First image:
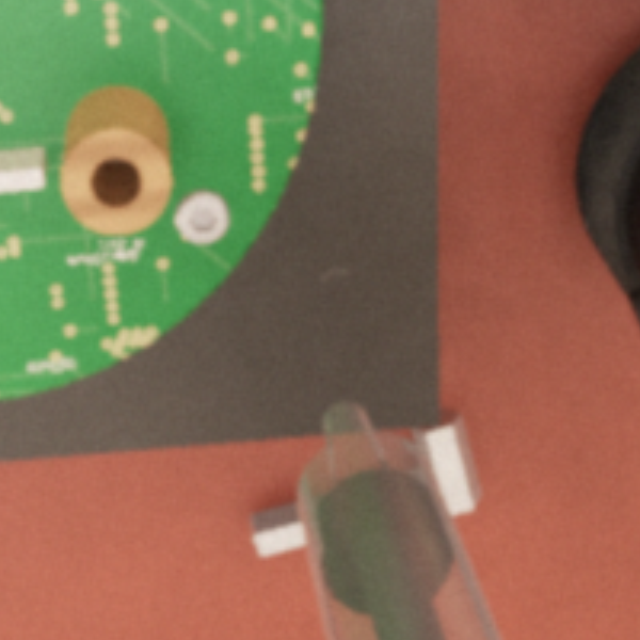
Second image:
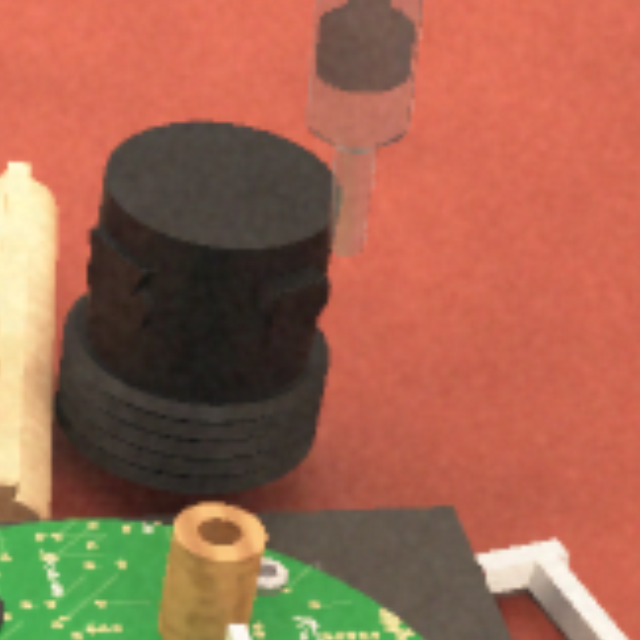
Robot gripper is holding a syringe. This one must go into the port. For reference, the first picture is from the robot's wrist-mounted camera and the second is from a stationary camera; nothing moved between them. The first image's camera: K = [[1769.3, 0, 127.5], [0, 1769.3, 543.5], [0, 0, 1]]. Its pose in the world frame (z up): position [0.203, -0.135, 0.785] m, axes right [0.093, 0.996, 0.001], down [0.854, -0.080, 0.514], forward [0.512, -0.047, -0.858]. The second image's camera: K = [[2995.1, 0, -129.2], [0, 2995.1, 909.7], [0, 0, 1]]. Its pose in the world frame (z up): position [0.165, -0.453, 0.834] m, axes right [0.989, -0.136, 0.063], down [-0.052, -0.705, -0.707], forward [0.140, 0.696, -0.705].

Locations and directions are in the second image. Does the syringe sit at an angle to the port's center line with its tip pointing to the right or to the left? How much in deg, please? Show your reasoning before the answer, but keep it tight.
Tip at (346, 247)
30 mm back along its center line: (365, 43)
If it were straight, that would be at (387, 43)
The difference has a component of 21.8 px to the left
At about 7.94 px/mm, that's 21.8 / 7.94 = 2.7 mm
Its rear end leans asin(2.7 / 30) = 5° that way, so its tip points to the right
So: Right, 5°
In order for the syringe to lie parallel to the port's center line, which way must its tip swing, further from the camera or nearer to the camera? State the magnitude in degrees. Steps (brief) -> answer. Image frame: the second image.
If it were straight, the syringe would be seen about 59° from end-on
It's seen about 58° from end-on
Its rear end leans 59 - 58 = 1° nearer to the camera, so its tip points further from the camera
So: Nearer, 1°
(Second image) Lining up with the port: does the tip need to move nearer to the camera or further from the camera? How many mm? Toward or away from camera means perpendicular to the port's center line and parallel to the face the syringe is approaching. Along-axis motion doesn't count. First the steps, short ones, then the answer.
The second image: tip at (346, 247), port at (219, 531)
The first image: tip at (345, 422), port at (116, 182)
Let g be the gap along the axis, d the offset away from the second image's camera, and s the offset to the right in the second image
s ≈ 9.4 mm
In the second image it looks 40.0 mm out along the axis: 0.8 g + 0.6 d - 0.01 s = 40.0
In the first image it looks 24.5 mm across the axis (right is positive): 0.97 d - 0.23 s = 24.5
Solving: g = 29.5 mm, d = 27.5 mm
So: Nearer, 27.5 mm
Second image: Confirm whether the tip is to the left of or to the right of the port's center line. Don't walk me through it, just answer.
Right
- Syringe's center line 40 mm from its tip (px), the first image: (398, 596)
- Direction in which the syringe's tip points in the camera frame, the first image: [0.00, -0.43, 0.90]
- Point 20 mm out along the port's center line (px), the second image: (242, 409)
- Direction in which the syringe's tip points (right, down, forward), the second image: [0.03, 0.71, 0.71]
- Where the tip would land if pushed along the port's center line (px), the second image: (309, 428)
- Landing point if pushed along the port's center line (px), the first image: (318, 310)
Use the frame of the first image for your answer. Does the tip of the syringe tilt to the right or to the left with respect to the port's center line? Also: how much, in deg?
Left, 1°
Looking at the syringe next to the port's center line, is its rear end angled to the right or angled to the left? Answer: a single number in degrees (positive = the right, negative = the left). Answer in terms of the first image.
1
